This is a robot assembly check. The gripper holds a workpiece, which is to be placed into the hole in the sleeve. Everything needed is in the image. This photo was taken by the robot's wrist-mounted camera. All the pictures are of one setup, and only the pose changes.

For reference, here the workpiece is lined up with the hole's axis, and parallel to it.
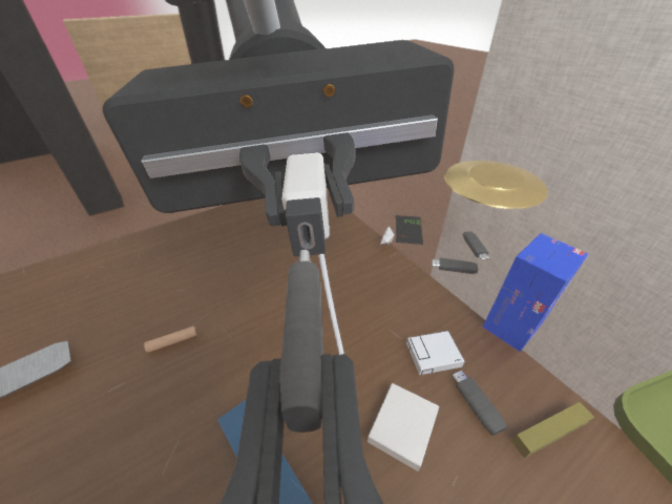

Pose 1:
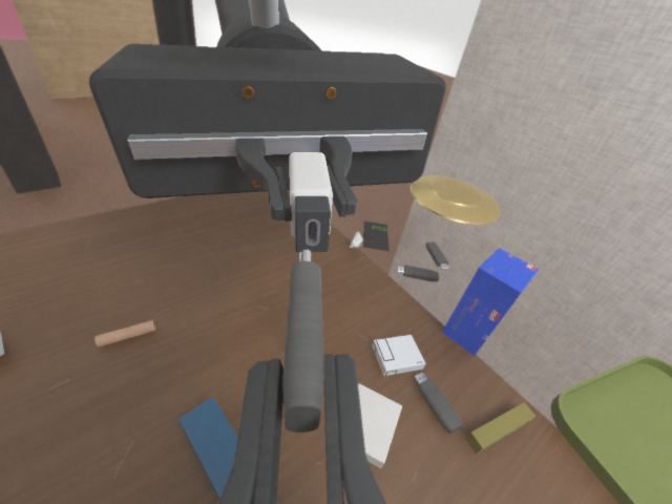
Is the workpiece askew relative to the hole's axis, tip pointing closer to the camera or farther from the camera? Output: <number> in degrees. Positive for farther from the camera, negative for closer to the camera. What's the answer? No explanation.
+0.2
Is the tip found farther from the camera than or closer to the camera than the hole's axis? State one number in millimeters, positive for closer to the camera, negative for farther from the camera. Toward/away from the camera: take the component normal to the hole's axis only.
0
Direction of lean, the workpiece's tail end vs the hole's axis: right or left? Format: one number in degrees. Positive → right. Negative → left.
-3.5
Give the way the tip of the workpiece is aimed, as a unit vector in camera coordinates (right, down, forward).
[-0.05, -0.66, 0.75]

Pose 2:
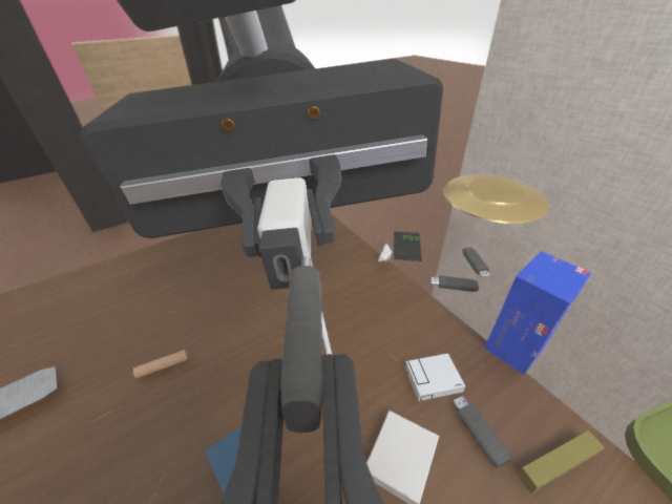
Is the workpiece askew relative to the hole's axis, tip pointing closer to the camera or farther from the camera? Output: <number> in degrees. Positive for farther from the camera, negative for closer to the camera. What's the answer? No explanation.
+2.5
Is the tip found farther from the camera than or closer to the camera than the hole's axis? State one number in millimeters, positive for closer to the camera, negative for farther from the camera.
+1
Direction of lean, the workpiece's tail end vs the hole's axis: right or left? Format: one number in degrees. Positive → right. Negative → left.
-0.5
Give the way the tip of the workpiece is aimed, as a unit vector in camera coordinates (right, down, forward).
[-0.05, -0.59, 0.81]

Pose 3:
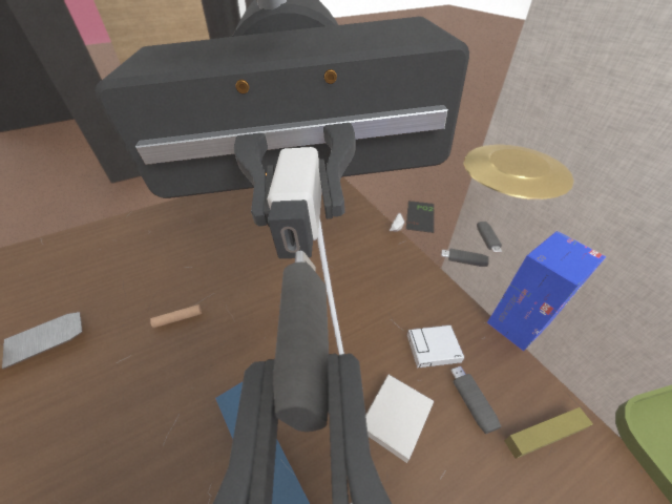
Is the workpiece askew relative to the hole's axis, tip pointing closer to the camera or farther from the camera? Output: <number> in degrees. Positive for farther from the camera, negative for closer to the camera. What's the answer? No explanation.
+4.9
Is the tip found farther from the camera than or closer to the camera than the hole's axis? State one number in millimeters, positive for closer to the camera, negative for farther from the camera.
0
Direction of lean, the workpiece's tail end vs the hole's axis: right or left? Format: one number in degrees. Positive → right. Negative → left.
+3.2
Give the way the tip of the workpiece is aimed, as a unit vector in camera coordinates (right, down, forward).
[-0.05, -0.66, 0.75]

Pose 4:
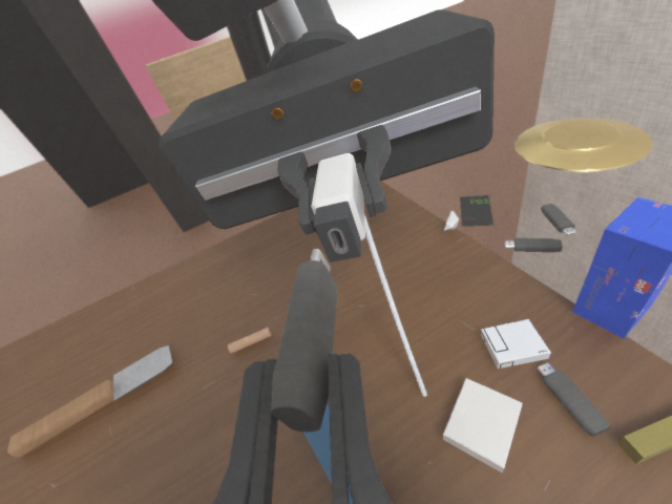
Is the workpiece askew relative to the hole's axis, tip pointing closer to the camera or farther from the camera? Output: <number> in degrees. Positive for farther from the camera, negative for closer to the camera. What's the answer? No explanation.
+0.4
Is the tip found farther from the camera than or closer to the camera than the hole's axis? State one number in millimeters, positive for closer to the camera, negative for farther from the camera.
+1
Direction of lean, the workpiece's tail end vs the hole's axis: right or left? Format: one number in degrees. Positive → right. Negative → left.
-1.7
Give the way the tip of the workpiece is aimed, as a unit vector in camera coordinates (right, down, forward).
[0.07, -0.67, 0.74]

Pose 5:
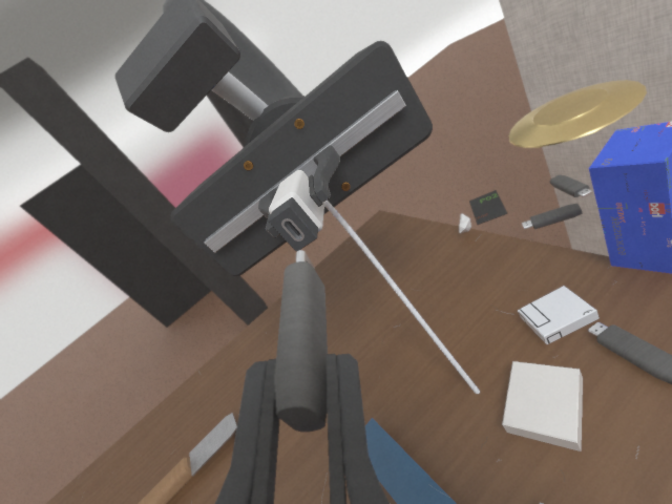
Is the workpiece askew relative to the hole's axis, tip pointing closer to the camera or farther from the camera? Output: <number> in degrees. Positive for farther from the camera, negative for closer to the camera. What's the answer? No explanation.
-8.6
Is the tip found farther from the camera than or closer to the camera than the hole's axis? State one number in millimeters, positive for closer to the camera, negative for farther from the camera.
+7
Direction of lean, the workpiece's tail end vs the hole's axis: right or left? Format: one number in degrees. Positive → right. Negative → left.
+5.7
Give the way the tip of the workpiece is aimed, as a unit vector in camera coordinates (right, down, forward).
[-0.05, -0.66, 0.75]
